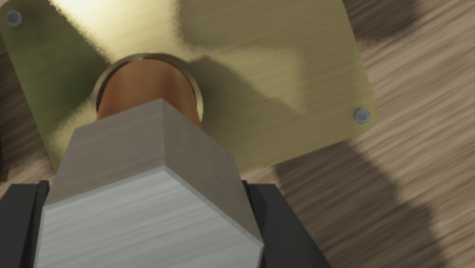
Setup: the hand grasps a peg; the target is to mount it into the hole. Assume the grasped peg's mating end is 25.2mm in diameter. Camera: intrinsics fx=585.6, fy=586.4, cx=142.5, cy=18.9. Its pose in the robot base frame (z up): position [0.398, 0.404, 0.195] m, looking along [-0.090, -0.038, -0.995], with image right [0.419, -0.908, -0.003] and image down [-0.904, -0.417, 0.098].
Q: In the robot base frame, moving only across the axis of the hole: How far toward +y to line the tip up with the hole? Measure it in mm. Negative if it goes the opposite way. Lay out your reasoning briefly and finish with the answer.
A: Move to the right ≈ -0.5 mm, along [0.42, -0.91, 0.00]
Move toward the bottom of the picture ≈ 4.9 mm, along [-0.91, -0.42, 0.00]
y: -0.5 × -0.91 + 4.9 × -0.42 = -1.6 mm
So: -1.6

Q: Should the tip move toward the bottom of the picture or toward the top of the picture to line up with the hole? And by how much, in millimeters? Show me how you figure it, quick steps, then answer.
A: Tip at (148, 104), hole at (146, 108)
Gap along the axis ≈ 14.7 mm
Pushed straight in, it lands at (148, 92)
Its miss has a component of 16.1 px toward the top of the picture
Scale that way ≈ 3.3 px/mm
Offset = 16.1 / 3.3 = 4.9 mm
So: 4.9 mm down

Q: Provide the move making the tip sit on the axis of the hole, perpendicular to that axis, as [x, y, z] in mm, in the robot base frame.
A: [-4.7, -1.6, 0.0]

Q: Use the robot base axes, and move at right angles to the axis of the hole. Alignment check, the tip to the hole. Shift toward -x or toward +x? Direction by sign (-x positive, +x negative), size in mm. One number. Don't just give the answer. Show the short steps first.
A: Move to the right ≈ -0.5 mm, along [0.42, -0.91, 0.00]
Move toward the bottom of the picture ≈ 4.9 mm, along [-0.91, -0.42, 0.00]
x: -0.5 × 0.42 + 4.9 × -0.91 = -4.7 mm
So: 4.7

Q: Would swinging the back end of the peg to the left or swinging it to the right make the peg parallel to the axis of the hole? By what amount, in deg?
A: 1° right

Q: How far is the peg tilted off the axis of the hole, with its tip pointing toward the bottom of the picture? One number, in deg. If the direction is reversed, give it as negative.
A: -3

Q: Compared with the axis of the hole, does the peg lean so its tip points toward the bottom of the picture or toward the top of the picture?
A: up

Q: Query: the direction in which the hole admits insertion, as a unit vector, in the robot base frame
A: [0.00, 0.00, -1.00]

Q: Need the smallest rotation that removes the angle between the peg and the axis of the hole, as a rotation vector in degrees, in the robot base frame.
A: [0, 3, 0]

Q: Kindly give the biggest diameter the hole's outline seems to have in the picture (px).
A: 102

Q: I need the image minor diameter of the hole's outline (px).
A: 99

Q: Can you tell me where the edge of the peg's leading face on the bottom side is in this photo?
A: (148, 148)

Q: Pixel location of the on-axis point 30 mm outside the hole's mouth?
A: (146, 138)

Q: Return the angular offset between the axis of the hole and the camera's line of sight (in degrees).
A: 14

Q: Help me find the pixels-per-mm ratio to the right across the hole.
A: 3.4

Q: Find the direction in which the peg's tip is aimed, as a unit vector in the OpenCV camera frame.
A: [0.02, -0.15, 0.99]

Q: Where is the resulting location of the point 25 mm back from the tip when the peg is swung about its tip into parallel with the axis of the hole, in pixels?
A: (149, 130)

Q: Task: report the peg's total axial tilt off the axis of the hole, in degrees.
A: 3
